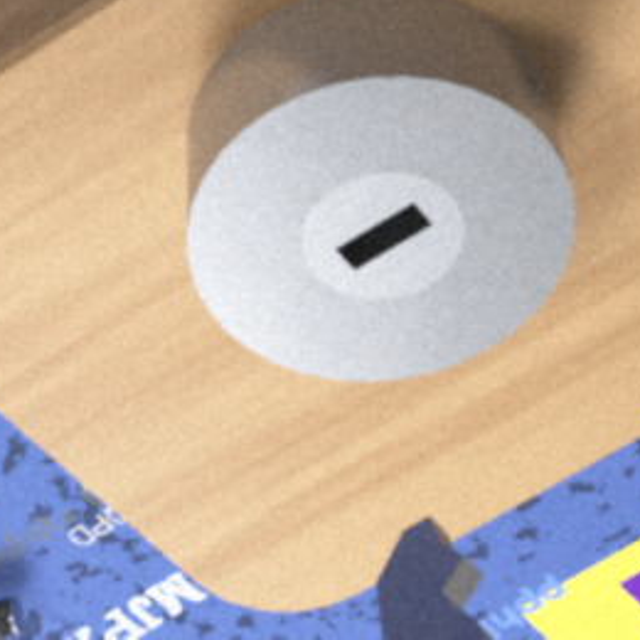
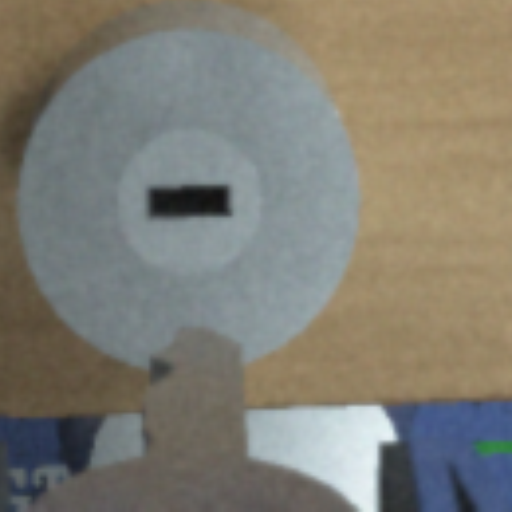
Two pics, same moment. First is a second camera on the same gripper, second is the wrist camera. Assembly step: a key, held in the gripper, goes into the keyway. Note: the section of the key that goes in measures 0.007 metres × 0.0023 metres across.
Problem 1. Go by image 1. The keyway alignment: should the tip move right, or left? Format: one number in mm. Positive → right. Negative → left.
-0.3
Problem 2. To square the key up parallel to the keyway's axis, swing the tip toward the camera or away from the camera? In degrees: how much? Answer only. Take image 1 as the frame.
toward, 2.0°
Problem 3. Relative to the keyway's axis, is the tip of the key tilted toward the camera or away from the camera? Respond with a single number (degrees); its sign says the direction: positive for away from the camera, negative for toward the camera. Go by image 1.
+2.0
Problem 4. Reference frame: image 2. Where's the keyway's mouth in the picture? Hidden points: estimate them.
[189, 201]
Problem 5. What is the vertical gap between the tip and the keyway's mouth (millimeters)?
31.3 mm
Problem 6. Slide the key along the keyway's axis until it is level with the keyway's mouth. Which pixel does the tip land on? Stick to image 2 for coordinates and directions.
[183, 205]
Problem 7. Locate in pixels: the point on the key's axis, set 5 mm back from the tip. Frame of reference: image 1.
[434, 590]
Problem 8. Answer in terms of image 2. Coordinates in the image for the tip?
[192, 343]
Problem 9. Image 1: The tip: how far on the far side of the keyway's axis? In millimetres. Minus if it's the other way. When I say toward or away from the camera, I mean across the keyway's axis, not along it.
-0.6
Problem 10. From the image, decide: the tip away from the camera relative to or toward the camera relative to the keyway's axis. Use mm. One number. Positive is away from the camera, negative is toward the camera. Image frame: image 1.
-0.6
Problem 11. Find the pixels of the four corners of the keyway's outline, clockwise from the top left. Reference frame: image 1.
[334, 248], [413, 201], [433, 224], [354, 270]
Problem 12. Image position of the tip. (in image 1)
[425, 532]
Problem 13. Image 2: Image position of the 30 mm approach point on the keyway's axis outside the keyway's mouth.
[199, 331]
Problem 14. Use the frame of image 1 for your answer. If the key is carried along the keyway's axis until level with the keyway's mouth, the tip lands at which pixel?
[386, 230]
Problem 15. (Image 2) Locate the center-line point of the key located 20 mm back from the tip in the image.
[192, 477]
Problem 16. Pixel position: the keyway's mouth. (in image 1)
[383, 236]
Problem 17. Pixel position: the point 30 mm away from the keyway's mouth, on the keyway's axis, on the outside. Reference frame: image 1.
[420, 524]
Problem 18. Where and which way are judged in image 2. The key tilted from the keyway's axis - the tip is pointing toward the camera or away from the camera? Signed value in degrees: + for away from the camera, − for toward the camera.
-1.3
